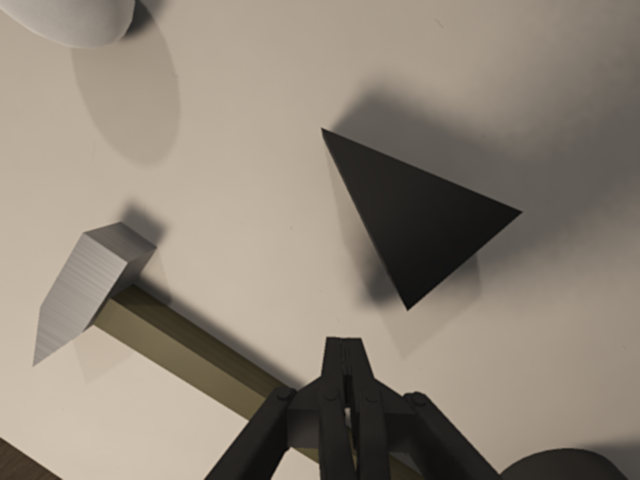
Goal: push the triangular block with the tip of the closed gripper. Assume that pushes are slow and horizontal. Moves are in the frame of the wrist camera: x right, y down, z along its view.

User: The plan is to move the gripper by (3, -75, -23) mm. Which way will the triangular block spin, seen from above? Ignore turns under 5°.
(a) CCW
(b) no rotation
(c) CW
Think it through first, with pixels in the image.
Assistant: The push goes from (342, 352) to (357, 173).
In the image, it goes mostly up.
The center of mass is at (404, 213). Projected to the push's height, it's at (413, 219).
The push's line passes left of the center of mass.
Pushing up, left of the center of mass, turns it clockwise.
Answer: c

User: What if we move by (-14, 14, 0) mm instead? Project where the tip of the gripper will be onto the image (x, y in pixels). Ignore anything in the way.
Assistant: (312, 384)

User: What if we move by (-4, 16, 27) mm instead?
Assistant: (330, 360)

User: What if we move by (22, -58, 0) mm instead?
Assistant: (391, 224)
